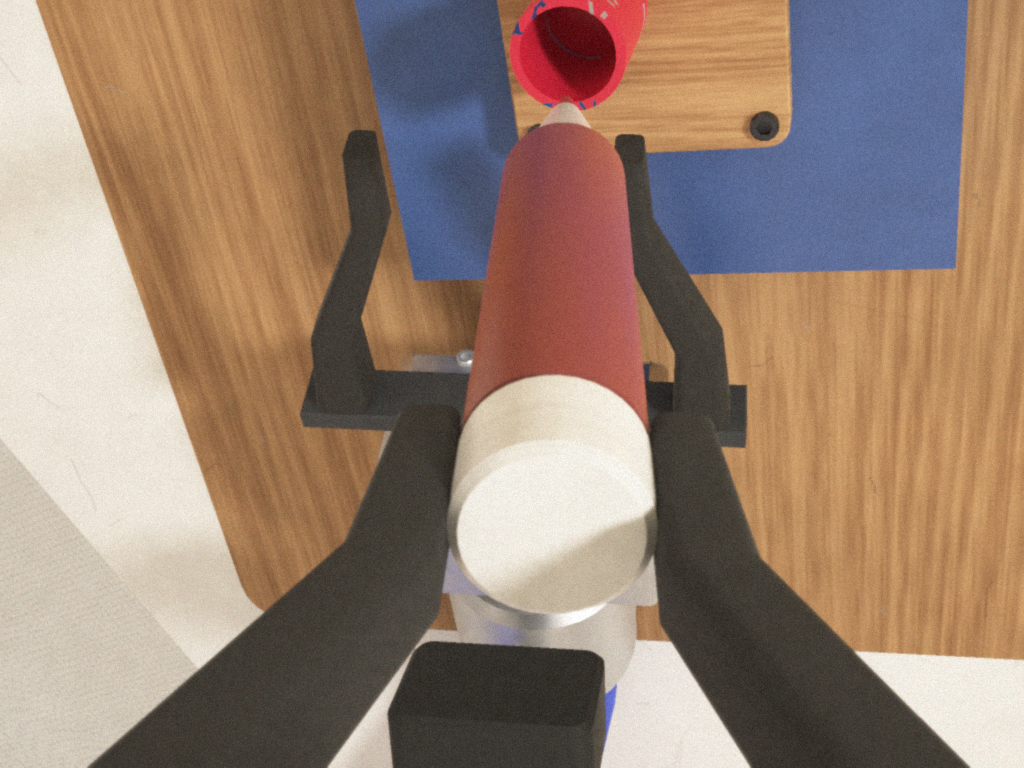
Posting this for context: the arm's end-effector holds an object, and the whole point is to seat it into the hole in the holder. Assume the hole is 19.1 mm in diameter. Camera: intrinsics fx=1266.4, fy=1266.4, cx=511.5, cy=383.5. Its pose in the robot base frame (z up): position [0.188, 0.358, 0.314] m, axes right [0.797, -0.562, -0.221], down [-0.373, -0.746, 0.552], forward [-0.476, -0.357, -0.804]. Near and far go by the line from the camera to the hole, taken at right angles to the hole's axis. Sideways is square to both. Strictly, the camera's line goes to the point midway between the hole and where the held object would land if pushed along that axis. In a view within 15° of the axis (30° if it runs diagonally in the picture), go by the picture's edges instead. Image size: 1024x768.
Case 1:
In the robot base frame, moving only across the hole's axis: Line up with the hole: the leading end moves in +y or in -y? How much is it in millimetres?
+y, 1 mm
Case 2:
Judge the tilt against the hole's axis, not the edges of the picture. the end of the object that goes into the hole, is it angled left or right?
left
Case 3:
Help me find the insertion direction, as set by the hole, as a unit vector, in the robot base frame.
[0.00, 0.00, -1.00]
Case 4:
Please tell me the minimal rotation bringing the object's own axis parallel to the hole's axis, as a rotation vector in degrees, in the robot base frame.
[-1, -12, 0]
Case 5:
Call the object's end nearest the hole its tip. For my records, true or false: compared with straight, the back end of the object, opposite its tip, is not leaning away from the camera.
True
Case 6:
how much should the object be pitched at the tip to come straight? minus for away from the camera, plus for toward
+9.8°
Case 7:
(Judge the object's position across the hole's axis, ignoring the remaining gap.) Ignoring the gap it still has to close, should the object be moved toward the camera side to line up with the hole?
No
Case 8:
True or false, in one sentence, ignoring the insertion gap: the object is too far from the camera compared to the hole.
False, it is not too far from the camera.
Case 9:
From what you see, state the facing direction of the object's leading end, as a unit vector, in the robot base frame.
[-0.20, 0.01, -0.98]
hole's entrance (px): (567, 55)
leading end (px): (566, 100)
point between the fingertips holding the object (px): (554, 449)
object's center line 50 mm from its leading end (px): (562, 199)
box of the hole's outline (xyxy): [519, 6, 616, 102]
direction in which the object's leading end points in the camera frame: [0.05, -0.48, 0.88]
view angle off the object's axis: 15.8°
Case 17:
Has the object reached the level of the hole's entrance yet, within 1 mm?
no
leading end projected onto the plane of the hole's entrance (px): (591, 49)
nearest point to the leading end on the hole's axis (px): (539, 106)
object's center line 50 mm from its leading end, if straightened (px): (501, 229)
